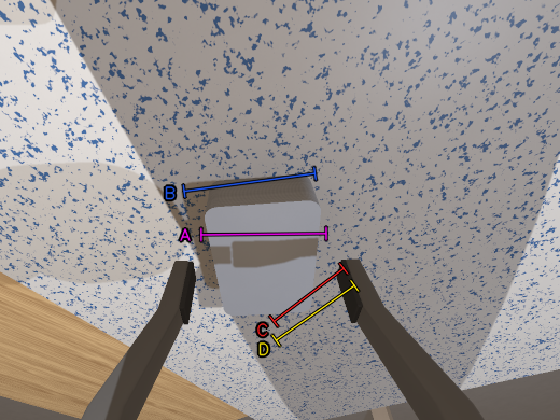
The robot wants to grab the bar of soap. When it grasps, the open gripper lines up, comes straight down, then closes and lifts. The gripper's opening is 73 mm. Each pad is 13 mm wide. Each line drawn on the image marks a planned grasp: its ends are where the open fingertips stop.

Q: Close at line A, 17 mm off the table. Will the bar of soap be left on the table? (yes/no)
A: no
